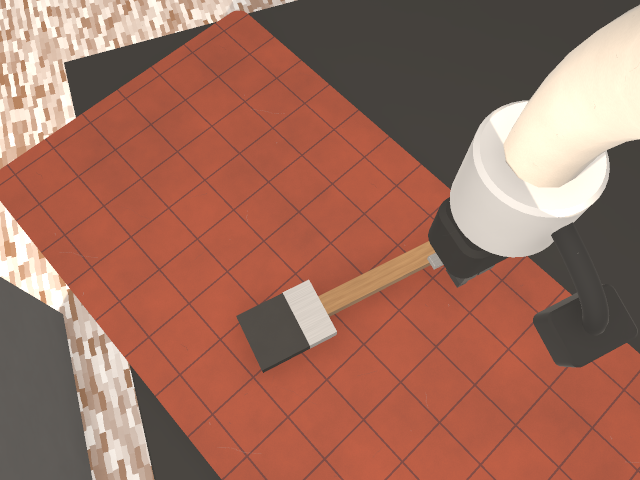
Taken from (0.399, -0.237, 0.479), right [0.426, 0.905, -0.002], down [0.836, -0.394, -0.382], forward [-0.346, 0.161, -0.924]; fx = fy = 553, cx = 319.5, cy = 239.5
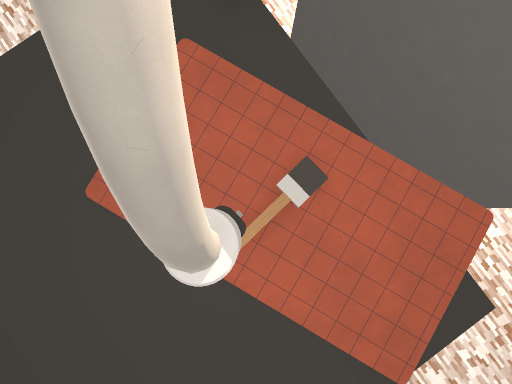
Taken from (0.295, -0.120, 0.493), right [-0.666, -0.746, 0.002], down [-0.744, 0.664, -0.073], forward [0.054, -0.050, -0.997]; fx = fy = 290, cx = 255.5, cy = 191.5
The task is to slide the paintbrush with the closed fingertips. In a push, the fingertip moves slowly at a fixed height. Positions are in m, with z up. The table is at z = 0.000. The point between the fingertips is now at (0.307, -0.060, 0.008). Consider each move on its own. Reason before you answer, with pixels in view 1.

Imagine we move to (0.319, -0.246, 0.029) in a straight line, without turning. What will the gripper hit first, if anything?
Path of the gripper's tip: (455, 277) to (267, 375)
Height above the table: 0.008 m to 0.029 m
Nothing is in the way.
Answer: Nothing

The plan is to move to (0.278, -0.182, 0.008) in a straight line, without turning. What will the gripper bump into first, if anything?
Path of the gripper's tip: (455, 277) to (318, 303)
Height above the table: 0.008 m to 0.008 m
After 0.045 m, a finger hits the paintbrush at (402, 276).
Answer: The paintbrush

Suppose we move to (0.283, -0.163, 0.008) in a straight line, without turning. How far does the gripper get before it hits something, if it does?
Path of the gripper's tip: (455, 277) to (340, 300)
Height above the table: 0.008 m to 0.008 m
After 0.046 m, a finger hits the paintbrush at (400, 276).
Answer: About 0.046 m

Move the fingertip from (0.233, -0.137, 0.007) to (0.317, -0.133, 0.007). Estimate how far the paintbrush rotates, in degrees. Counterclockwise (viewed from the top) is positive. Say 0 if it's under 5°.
Center of mass: (327, 304)
Path: (342, 241) to (387, 320)
Looking along the push, its line passes 0.040 m left of the center of mass.
Pushing on the left turns it clockwise.
Answer: -33

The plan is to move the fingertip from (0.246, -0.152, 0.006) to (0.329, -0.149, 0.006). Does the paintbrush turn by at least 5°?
Center of mass: (327, 304)
Path: (332, 260) to (378, 341)
Looking along the push, its line passes 0.024 m left of the center of mass.
Pushing on the left turns it clockwise.
Answer: Yes.

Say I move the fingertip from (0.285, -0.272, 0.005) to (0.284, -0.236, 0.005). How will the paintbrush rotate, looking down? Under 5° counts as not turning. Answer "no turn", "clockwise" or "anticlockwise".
Center of mass: (327, 304)
Path: (227, 356) to (264, 337)
The line of the push goes through the center of mass.
That leaves almost no lever to turn it.
Answer: no turn

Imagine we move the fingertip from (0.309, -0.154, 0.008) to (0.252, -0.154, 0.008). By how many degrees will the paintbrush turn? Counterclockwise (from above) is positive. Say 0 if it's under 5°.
Center of mass: (327, 304)
Path: (362, 322) to (334, 266)
Looking along the push, its line passes 0.021 m right of the center of mass.
Pushing on the right turns it counterclockwise.
Answer: 31

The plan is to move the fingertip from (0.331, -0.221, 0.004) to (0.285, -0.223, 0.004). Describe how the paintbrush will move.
Center of mass: (327, 304)
Path: (303, 380) to (279, 331)
Looking along the push, its line passes 0.048 m left of the center of mass.
Pushing on the left turns it clockwise.
Answer: It slides, and turns clockwise by about 15° (seen from above).
